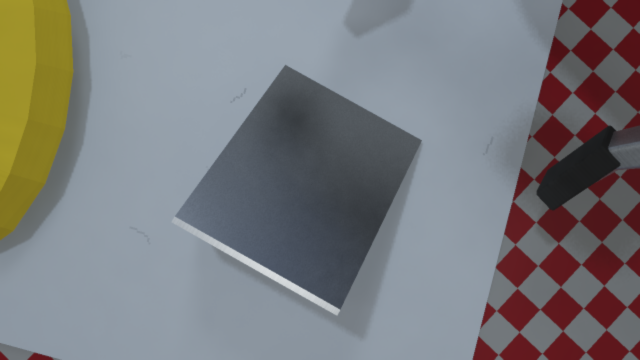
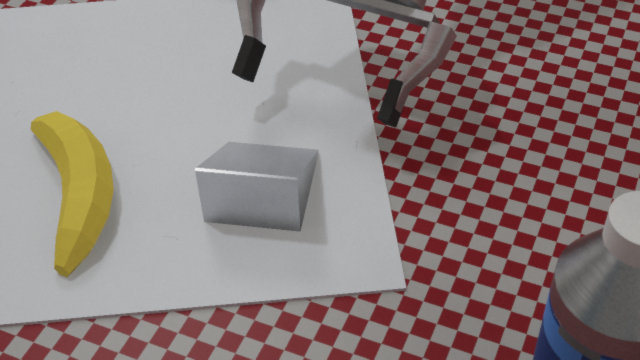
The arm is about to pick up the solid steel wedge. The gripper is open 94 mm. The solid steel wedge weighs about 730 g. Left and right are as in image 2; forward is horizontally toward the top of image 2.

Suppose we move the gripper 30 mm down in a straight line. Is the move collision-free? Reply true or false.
false
